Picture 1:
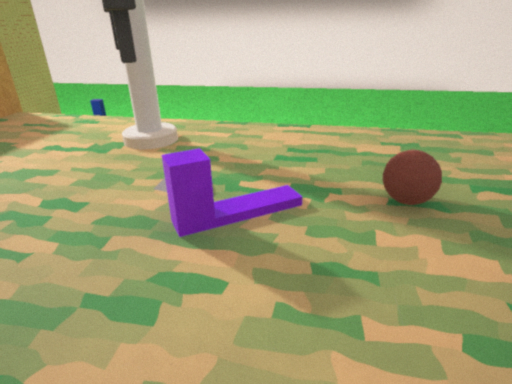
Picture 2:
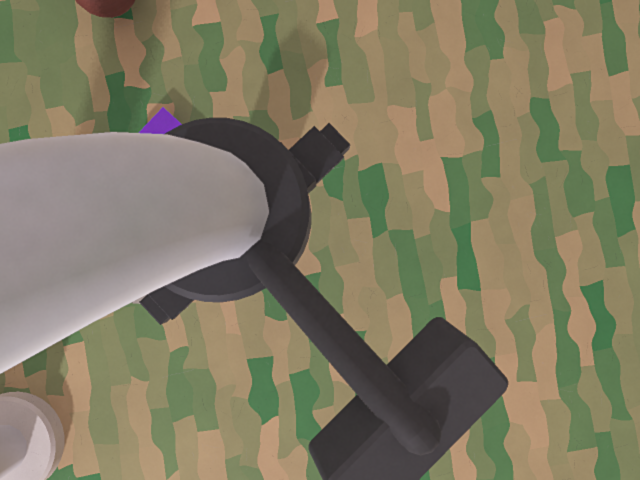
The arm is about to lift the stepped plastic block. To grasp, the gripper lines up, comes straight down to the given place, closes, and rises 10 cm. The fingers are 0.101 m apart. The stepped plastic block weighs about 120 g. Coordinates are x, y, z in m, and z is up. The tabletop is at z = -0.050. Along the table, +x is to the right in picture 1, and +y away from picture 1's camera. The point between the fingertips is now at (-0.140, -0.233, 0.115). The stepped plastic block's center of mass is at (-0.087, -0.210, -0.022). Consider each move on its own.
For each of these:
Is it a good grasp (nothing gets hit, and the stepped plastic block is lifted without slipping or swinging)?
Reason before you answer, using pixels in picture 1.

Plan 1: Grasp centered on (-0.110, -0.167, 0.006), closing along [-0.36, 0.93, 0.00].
Open fingertips: (182, 141) and (201, 172)
Their height above the table: 0.056 m
Way in: a finger hits the stepped plastic block at (204, 155).
Answer: No

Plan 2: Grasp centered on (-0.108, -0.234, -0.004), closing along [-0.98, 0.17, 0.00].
Open fingertips: (131, 188) and (235, 194)
Their height above the table: 0.046 m
Way in: clear.
The fingers overlap it by 0.028 m from their tips.
They meet a corner or a slope.
That's too steep for friction to hold.
Answer: No
